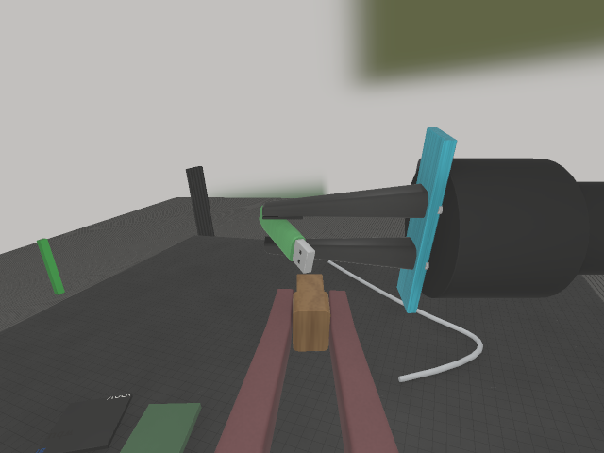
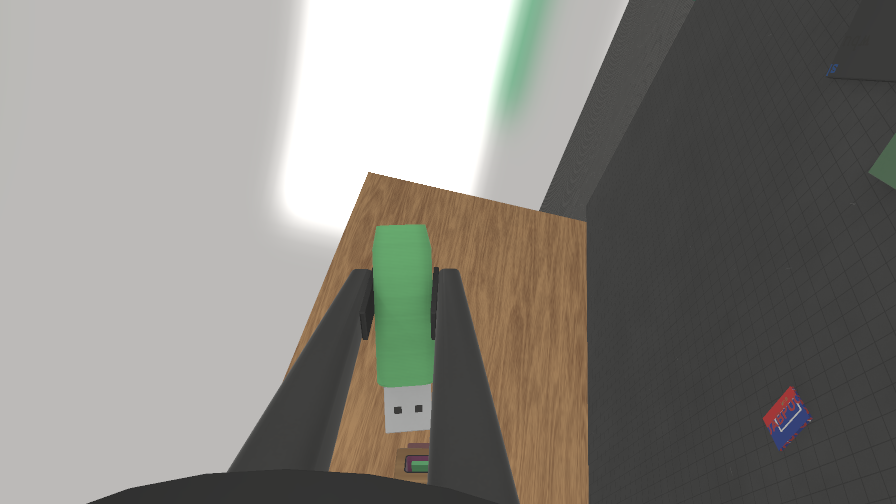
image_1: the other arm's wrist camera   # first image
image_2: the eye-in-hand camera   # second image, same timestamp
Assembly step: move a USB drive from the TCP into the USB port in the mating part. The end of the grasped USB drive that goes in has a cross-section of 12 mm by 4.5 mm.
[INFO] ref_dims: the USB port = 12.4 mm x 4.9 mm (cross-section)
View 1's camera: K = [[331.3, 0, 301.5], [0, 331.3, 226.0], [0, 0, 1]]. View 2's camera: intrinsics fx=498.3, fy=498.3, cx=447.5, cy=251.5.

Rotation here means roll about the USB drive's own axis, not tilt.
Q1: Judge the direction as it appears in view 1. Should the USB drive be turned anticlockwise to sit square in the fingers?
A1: yes

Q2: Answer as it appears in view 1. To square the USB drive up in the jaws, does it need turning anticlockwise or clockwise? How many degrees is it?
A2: 9 deg anticlockwise

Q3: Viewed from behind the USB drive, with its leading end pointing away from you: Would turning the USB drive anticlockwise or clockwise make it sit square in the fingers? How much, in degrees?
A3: 9 deg clockwise

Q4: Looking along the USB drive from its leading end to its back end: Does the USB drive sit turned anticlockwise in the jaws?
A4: no
